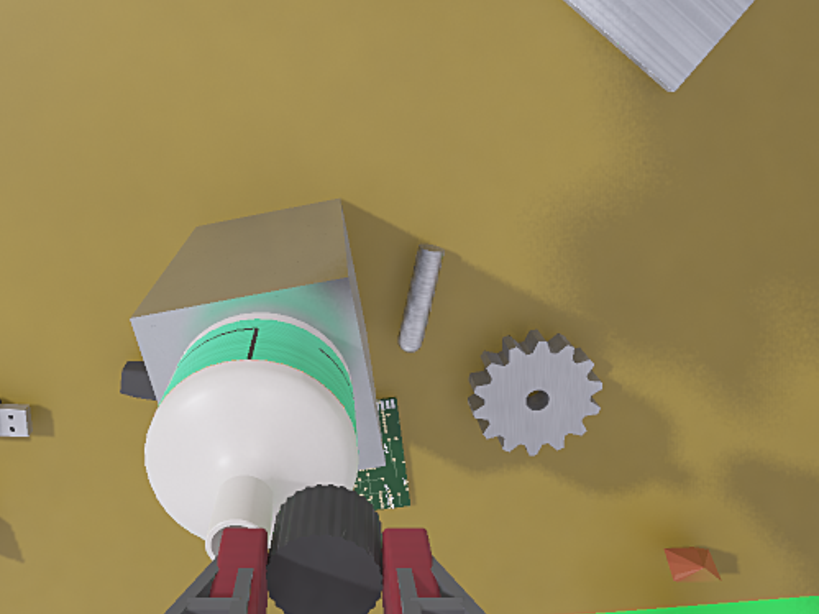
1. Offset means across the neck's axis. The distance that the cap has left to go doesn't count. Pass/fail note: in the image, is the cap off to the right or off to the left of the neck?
Off to the right
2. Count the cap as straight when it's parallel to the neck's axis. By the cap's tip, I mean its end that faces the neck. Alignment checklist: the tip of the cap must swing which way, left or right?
left
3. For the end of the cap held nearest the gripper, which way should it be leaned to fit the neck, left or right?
right
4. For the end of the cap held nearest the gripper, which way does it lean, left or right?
left
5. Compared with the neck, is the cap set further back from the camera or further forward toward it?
Further forward
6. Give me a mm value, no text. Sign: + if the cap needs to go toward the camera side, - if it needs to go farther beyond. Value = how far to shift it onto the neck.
-9.0
